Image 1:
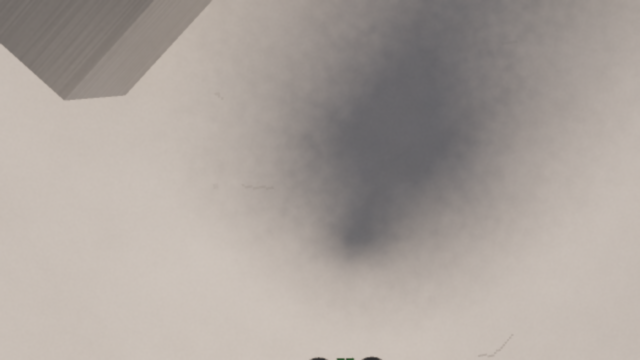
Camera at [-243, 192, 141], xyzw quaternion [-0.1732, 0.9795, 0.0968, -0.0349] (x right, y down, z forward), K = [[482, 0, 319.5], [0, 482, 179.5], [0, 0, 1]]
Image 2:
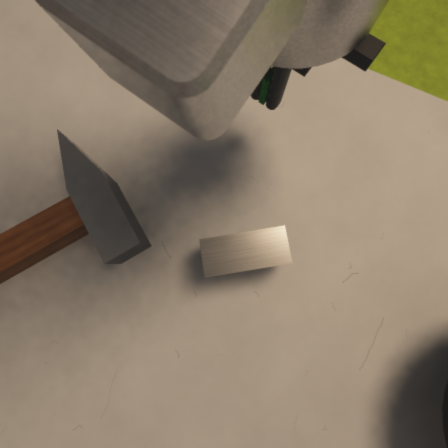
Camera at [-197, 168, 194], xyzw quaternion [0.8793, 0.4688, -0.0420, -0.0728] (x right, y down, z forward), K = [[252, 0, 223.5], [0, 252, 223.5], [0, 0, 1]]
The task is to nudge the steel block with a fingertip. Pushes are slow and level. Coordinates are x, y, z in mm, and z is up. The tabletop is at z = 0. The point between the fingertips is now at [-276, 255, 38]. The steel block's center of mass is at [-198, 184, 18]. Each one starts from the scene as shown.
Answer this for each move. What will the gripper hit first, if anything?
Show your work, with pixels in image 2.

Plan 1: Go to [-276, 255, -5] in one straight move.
Path of the gripper's tip: [265, 97] to [257, 131]
Height above the table: 38 mm to -5 mm
After 39 mm, a finger hits the table at [252, 132].
Answer: The table

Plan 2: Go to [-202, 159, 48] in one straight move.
Path of the gripper's tip: [265, 97] to [207, 268]
Height above the table: 38 mm to 48 mm
Nothing is in the way.
Answer: Nothing

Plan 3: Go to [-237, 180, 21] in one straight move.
Path of the gripper's tip: [265, 97] to [208, 209]
Height above the table: 38 mm to 21 mm
Nothing is in the way.
Answer: Nothing

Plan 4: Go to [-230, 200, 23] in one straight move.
Path of the gripper's tip: [265, 97] to [237, 201]
Height above the table: 38 mm to 23 mm
Nothing is in the way.
Answer: Nothing
